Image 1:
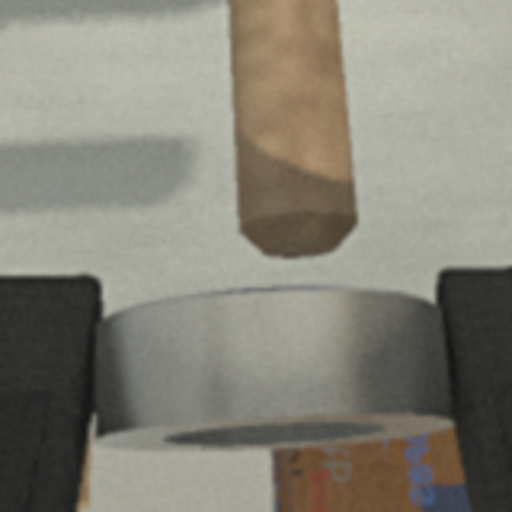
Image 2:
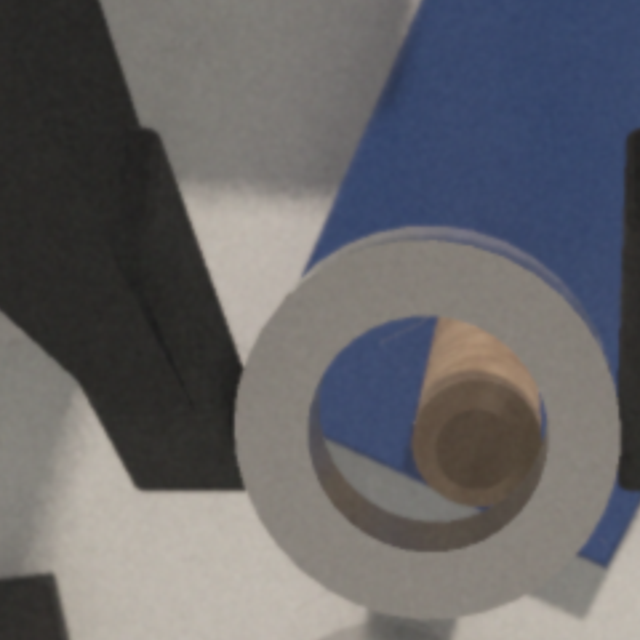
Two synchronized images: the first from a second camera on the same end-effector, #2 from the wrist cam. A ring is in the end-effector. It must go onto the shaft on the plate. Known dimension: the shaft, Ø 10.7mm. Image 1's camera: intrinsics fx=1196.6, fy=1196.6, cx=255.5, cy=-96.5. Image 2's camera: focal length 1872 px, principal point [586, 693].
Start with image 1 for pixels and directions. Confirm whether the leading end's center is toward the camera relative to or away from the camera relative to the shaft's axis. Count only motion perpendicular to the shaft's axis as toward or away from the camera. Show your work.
Image 1: leading end at [268, 320], shaft at [299, 250]
Image 2: leading end at [433, 411], shaft at [476, 449]
Let g be the gap along the axis, d the offset away from image 1's camera, and s the offset to the right in image 1
s ≈ -3.0 mm
In image 1 it looks 5.4 mm out along the axis: 0.98 g + 0.21 d = 5.4
In image 2 it looks -2.7 mm out along the axis: 0.24 g + 0.97 d - 0.11 s = -2.7
Solving: g = 6.5 mm, d = -4.7 mm
Answer: Toward
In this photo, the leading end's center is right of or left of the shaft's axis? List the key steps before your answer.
Leading end at [268, 320], shaft at [299, 250]
Gap along the axis ≈ 6.5 mm
Pushed straight on, it lands at [263, 240]
Its miss has a component of 35.2 px left
Scale that way ≈ 11.6 px/mm
Offset = 35.2 / 11.6 = 3.0 mm
Answer: Left
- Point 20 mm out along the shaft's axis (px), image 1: [317, 504]
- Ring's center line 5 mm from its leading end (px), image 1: [271, 385]
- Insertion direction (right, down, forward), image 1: [-0.05, -0.88, 0.48]
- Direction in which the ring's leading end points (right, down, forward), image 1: [-0.05, -0.88, 0.48]
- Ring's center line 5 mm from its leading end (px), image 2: [430, 425]
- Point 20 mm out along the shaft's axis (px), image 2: [472, 516]
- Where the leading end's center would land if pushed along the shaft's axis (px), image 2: [436, 394]
